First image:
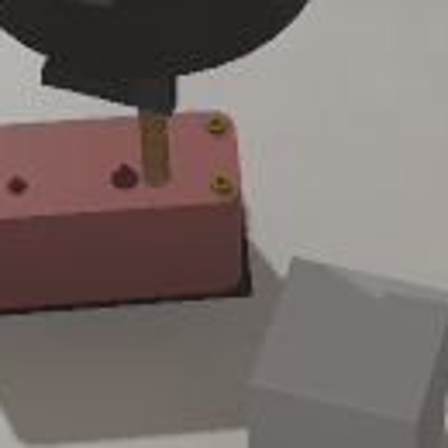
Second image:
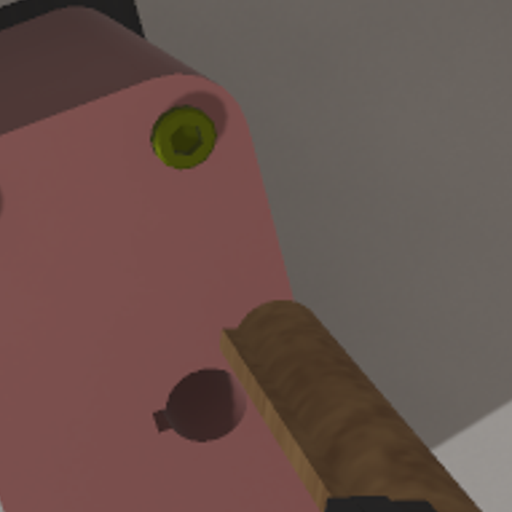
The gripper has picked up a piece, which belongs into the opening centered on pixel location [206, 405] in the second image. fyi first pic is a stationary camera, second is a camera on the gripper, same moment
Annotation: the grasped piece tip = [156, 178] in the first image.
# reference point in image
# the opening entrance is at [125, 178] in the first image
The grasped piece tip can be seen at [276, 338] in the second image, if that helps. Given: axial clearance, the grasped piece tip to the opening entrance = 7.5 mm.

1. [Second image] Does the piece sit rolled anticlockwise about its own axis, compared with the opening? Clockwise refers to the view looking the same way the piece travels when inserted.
No

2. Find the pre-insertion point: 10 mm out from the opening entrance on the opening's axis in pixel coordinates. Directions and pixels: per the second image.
[241, 457]

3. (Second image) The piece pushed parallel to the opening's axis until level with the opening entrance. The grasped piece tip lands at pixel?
[247, 306]

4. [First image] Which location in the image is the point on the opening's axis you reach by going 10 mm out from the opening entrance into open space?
[123, 157]

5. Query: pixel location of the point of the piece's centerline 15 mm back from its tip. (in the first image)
[154, 143]

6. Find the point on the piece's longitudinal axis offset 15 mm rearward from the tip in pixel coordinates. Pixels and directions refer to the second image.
[338, 421]

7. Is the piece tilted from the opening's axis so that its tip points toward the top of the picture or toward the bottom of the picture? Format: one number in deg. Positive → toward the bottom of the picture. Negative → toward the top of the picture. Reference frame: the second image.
-1

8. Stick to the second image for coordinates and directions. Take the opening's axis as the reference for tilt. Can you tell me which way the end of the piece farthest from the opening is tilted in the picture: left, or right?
Left

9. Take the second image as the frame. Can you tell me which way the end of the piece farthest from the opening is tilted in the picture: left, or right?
Left

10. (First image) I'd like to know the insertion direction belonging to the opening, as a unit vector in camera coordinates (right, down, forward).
[-0.07, 0.55, 0.83]

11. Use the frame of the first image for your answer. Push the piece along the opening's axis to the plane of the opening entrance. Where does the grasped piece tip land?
[157, 194]

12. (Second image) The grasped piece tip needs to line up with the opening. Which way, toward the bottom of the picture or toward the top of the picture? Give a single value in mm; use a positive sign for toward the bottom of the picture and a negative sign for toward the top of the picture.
+9.8

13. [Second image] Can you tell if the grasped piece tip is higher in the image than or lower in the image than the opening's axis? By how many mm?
Higher, 9.8 mm

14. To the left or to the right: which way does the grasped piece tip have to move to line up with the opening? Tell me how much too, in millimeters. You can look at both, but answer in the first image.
Left, 8.3 mm

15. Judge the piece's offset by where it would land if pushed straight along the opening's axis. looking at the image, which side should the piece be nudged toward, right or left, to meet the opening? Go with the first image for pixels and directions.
left
